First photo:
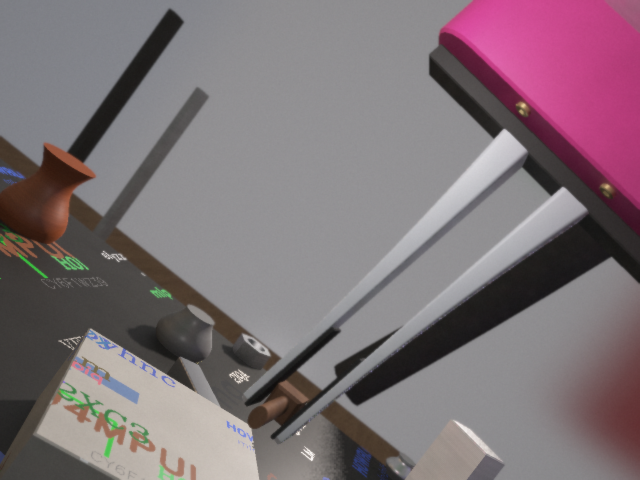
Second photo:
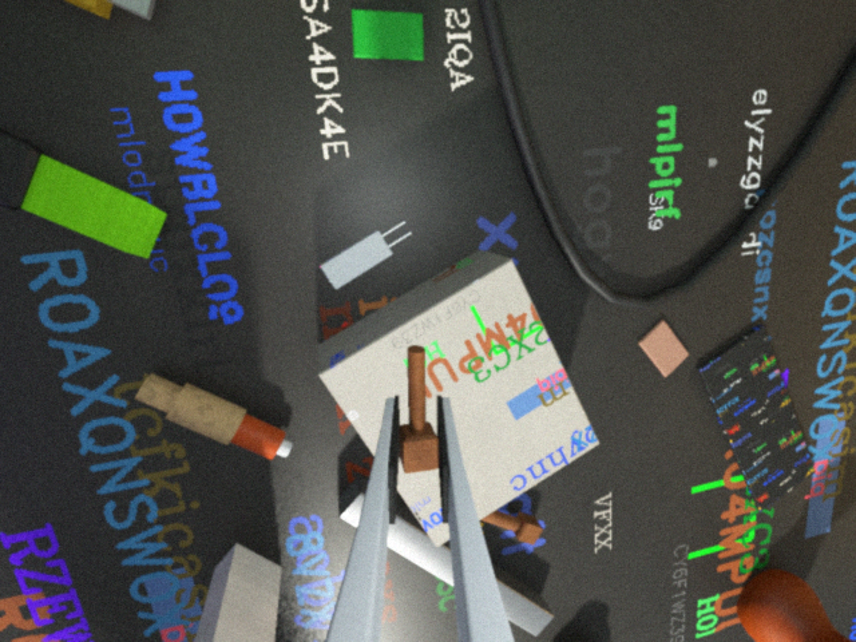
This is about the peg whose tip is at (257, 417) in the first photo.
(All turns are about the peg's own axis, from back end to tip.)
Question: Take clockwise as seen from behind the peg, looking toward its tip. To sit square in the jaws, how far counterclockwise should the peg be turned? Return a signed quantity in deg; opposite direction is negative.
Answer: 11.4
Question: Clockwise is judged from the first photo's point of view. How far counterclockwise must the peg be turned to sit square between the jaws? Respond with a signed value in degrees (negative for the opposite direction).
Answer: -11.4
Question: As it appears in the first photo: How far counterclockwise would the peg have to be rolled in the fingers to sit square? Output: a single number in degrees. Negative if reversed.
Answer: -11.4
